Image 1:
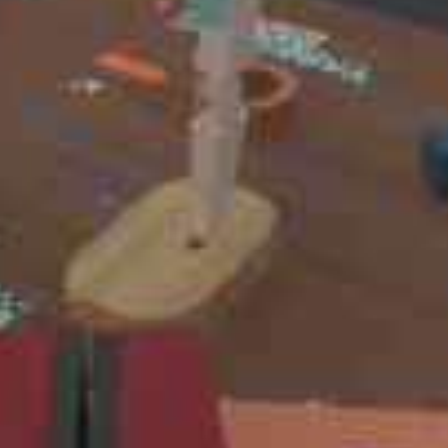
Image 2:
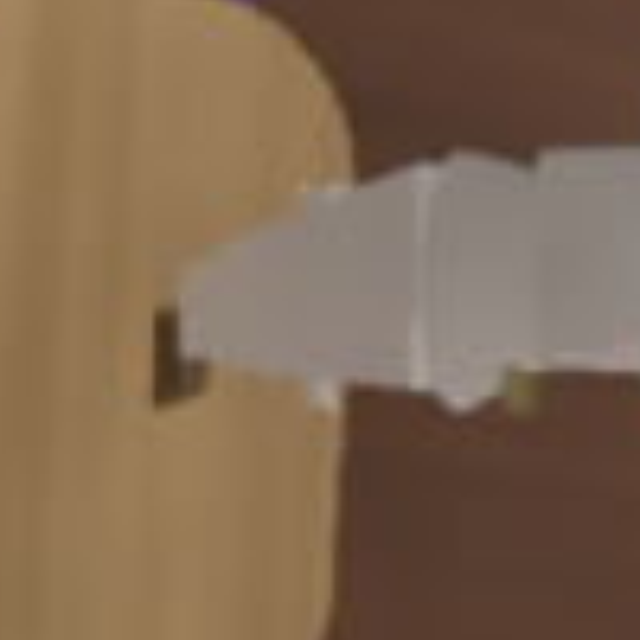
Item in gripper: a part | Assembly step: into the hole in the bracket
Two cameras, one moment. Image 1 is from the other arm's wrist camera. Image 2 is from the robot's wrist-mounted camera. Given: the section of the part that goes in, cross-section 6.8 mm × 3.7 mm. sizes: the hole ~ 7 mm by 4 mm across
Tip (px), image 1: [207, 233]
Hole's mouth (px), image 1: [196, 242]
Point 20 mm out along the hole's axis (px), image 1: [191, 170]
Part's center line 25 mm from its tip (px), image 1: [217, 141]
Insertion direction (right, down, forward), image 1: [0.04, 0.81, 0.58]
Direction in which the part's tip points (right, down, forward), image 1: [-0.10, 0.82, 0.56]
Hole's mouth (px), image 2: [181, 358]
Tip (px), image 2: [202, 313]
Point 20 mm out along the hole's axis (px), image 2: [309, 370]
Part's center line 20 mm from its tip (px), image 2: [362, 292]
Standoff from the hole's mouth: 0.8 mm
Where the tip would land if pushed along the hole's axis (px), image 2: [197, 313]
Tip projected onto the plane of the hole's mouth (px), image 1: [207, 236]

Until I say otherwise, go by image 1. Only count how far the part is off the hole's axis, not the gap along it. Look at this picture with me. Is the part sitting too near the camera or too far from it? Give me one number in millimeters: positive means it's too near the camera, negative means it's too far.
-2.1 mm

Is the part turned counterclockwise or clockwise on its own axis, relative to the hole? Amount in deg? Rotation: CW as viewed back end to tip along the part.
1 degree clockwise

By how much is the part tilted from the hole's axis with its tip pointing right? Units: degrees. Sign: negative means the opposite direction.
-8

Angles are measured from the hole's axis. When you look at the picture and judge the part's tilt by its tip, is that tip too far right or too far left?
The tip is too far left.

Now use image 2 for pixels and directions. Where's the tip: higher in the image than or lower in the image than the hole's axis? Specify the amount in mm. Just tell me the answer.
3.2 mm higher
